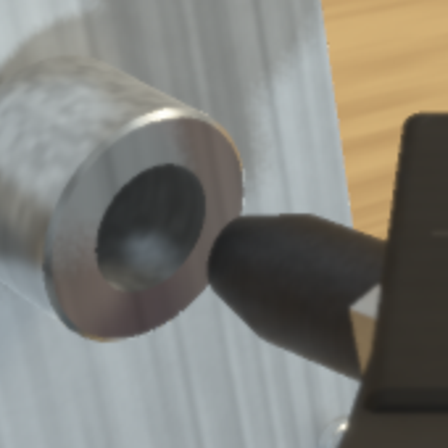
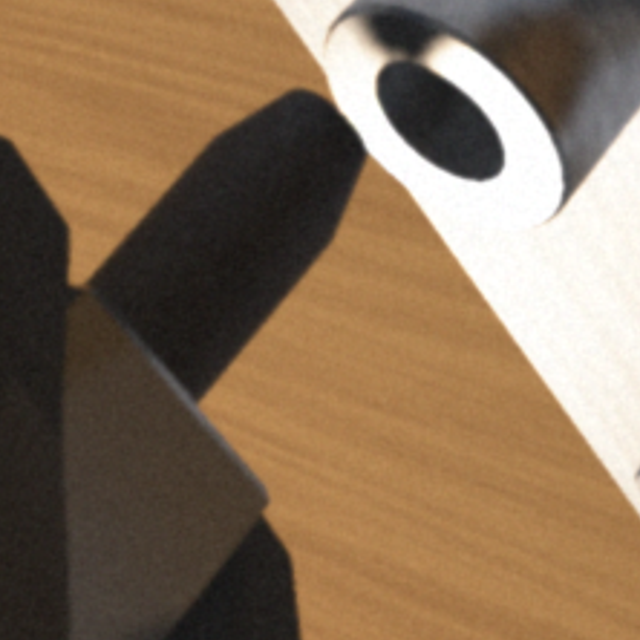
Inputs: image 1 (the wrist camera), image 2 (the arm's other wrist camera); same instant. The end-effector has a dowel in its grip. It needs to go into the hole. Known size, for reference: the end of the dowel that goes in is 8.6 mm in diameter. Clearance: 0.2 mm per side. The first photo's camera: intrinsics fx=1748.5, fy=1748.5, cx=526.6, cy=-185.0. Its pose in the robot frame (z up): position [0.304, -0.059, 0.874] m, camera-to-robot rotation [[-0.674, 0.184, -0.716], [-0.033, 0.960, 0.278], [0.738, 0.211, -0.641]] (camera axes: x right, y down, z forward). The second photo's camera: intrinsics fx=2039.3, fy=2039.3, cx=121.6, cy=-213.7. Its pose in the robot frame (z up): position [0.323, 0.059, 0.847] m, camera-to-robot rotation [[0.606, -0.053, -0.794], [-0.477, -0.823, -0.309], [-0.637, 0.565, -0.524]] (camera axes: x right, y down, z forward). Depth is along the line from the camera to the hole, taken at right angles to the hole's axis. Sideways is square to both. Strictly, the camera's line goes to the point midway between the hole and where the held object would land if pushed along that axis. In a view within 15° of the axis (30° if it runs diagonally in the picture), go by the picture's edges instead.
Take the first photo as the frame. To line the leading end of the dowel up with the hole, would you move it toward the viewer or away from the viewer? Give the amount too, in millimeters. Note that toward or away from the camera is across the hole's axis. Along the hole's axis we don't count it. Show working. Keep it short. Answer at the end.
The first photo: tip at (238, 256), hole at (152, 227)
The second photo: tip at (327, 124), hole at (438, 122)
Let g be the gap along the axis, d the offset away from the first photo's camera, and s the offset downward in the first photo
s ≈ -1.2 mm
In the first photo it looks 6.0 mm out along the axis: 0.7 g + 0.71 d + 0.01 s = 6.0
In the second photo it looks -4.6 mm across the axis (right is positive): -0.98 d - 0.18 s = -4.6
Solving: g = 3.6 mm, d = 4.9 mm
Answer: Toward, 4.9 mm
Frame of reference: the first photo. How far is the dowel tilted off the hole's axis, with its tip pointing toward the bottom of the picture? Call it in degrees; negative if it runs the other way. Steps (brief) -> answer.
Tip at (238, 256)
10 mm back along its center line: (346, 299)
If it were straight, that would be at (337, 315)
The difference has a component of 17.7 px toward the top of the picture
At about 16.31 px/mm, that's 17.7 / 16.31 = 1.1 mm
Its back end leans asin(1.1 / 10) = 6° that way, so its tip points toward the bottom of the picture
Answer: 6
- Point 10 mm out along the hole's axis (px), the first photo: (247, 285)
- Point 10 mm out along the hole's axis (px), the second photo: (334, 245)
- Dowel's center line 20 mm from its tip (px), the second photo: (96, 395)
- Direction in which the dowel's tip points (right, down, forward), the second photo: [0.64, -0.63, 0.44]
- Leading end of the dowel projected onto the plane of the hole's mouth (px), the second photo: (364, 83)
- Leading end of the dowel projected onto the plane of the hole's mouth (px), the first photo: (205, 237)
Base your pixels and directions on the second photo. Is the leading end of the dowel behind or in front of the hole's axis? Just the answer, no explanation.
Behind
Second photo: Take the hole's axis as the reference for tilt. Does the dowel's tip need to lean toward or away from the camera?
It needs to lean away from the camera.
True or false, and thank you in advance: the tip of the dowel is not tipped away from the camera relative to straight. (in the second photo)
True
